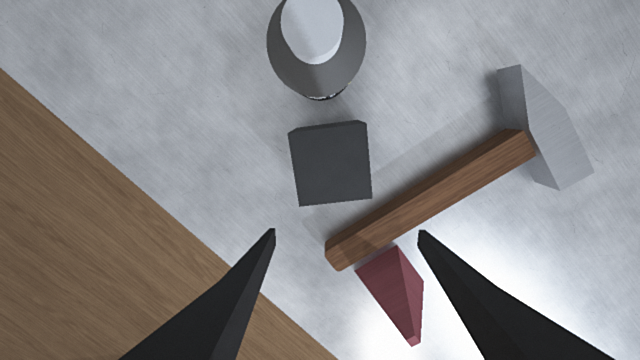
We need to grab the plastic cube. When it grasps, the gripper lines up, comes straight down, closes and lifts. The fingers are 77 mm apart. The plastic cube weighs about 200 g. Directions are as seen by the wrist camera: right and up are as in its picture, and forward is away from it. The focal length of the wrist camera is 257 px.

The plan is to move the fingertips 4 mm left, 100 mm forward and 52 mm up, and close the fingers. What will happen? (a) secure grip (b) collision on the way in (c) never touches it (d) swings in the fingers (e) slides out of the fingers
a
